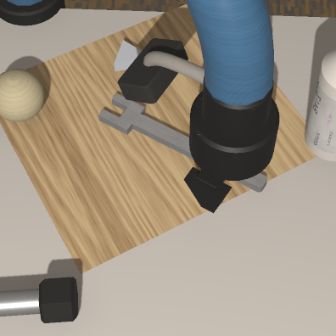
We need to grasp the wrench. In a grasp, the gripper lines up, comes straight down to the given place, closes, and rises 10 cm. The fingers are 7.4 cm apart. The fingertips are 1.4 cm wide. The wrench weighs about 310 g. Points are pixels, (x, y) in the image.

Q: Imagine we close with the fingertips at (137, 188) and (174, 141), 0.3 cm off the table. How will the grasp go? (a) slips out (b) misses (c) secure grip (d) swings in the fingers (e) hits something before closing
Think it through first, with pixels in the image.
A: Way in: a finger hits the wrench at (172, 132).
Answer: e
